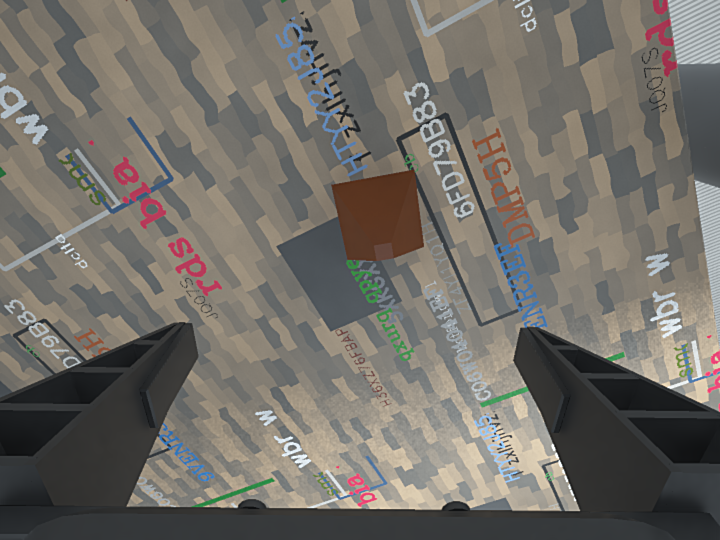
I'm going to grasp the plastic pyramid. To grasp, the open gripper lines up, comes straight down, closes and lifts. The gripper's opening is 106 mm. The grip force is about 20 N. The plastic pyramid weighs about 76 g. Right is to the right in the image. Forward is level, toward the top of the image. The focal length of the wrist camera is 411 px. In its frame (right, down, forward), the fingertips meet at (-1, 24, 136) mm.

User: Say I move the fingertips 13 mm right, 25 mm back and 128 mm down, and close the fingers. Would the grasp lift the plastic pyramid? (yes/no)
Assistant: yes

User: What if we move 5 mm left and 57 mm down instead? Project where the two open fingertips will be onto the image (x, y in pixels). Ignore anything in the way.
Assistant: (230, 266) and (463, 269)

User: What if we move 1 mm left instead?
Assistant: (194, 339) and (514, 343)
